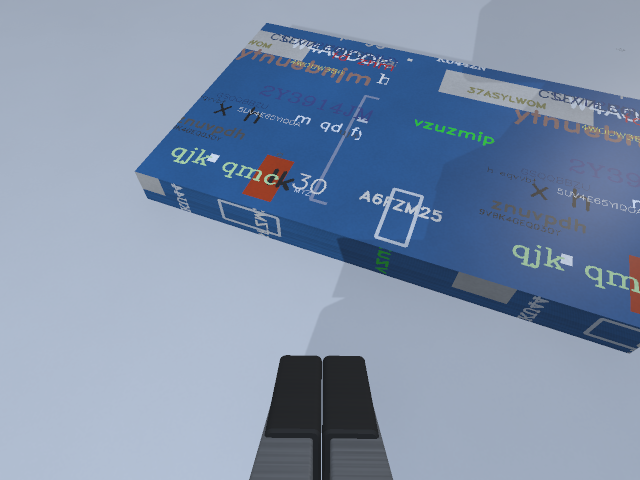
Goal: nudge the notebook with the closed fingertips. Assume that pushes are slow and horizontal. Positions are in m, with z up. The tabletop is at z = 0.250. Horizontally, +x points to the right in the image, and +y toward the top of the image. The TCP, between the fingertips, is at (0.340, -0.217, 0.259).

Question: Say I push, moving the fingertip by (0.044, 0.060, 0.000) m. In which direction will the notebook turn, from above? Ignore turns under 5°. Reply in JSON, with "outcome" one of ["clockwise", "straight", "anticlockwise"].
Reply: {"outcome": "anticlockwise"}
